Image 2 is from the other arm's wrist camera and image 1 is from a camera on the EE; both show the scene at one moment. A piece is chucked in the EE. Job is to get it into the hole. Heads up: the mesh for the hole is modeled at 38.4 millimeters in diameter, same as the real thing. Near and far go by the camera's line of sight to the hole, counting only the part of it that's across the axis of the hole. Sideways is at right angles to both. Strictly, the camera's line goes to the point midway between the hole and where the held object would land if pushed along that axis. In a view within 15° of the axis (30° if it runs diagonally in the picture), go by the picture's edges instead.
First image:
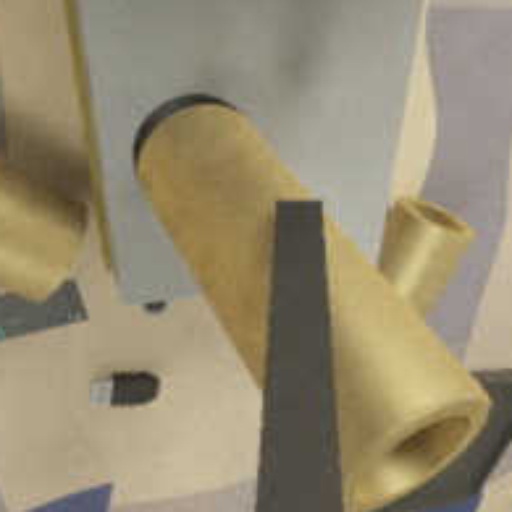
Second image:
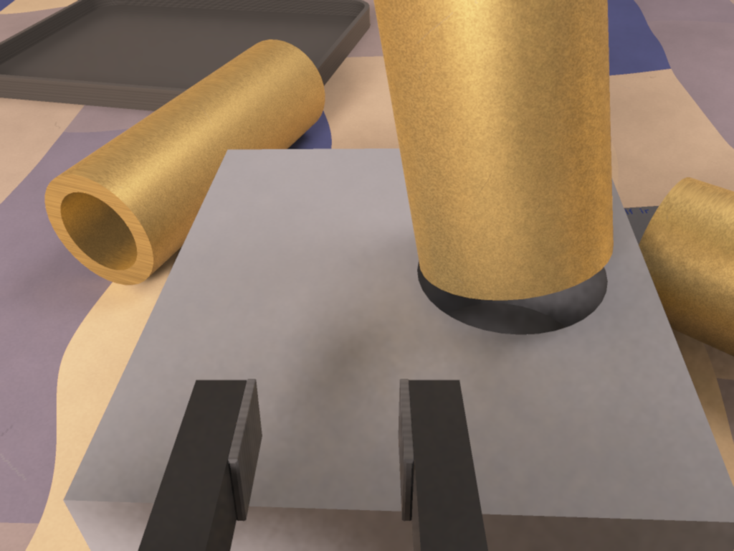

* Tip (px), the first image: (199, 163)
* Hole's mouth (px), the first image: (196, 156)
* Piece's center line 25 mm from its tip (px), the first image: (233, 211)
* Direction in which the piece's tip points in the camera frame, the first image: [-0.48, -0.67, 0.57]
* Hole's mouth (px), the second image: (510, 270)
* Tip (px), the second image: (513, 250)
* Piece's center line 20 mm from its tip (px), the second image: (503, 156)
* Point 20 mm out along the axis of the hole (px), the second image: (519, 186)
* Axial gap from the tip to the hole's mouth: 5.3 mm
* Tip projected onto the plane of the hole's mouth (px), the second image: (511, 270)
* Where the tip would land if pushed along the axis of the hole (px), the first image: (195, 156)

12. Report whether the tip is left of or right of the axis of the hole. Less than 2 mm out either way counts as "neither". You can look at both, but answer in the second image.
neither

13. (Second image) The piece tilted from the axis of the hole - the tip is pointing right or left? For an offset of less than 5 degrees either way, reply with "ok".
Right

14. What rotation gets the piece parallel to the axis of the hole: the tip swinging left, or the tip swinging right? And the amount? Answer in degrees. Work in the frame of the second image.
10 degrees left

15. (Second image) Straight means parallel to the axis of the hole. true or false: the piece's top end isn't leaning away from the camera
false

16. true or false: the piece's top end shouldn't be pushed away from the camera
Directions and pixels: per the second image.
true
